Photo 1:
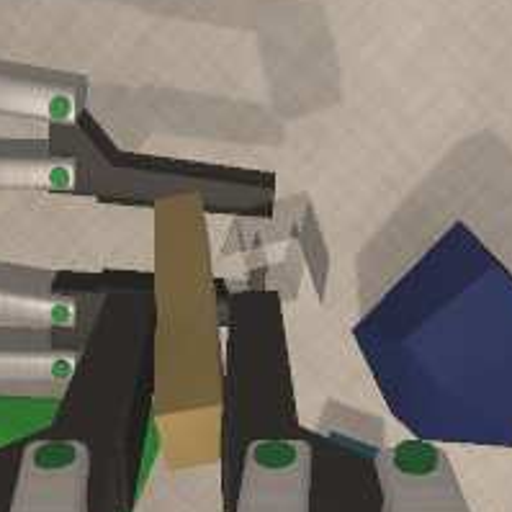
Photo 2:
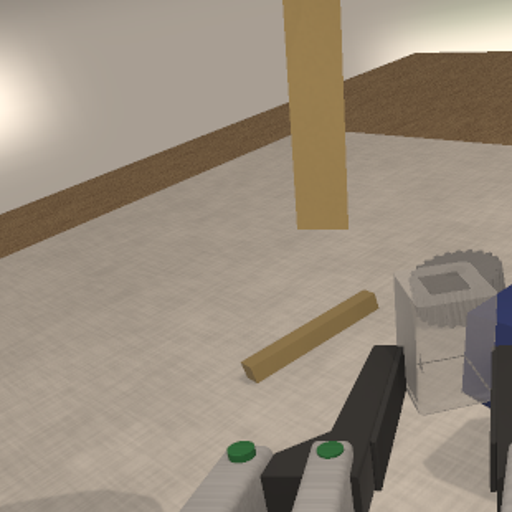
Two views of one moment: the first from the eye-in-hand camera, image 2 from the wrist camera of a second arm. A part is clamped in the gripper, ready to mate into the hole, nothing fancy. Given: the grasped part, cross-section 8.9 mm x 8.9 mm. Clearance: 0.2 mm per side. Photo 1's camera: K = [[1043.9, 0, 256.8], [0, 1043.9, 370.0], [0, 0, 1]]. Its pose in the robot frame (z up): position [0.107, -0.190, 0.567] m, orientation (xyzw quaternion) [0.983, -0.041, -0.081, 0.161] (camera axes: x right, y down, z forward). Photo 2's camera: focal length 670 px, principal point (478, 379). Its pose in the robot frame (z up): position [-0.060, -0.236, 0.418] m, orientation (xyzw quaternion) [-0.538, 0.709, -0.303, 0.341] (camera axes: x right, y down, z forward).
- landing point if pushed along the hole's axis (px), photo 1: (198, 183)
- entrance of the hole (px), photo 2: (444, 282)
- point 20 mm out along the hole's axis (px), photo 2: (444, 193)
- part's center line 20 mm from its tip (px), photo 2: (317, 107)
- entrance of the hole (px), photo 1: (269, 285)
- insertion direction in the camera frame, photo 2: [-0.03, 0.83, 0.56]

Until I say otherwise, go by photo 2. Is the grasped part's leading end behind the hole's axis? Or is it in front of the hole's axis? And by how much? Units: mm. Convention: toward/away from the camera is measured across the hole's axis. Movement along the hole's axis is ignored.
13.2 mm in front
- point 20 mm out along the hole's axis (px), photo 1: (258, 328)
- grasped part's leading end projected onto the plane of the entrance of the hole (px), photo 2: (332, 315)

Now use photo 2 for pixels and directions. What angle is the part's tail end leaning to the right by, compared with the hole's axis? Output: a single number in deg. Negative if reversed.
+2

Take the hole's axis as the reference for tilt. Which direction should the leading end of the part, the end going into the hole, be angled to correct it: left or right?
right

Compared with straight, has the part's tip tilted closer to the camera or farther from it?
Closer to the camera.

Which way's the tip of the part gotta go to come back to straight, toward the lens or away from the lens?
Away
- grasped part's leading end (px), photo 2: (322, 225)
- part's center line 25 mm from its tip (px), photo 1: (184, 274)
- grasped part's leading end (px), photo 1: (181, 217)
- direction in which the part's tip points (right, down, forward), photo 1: [-0.09, -0.52, 0.85]
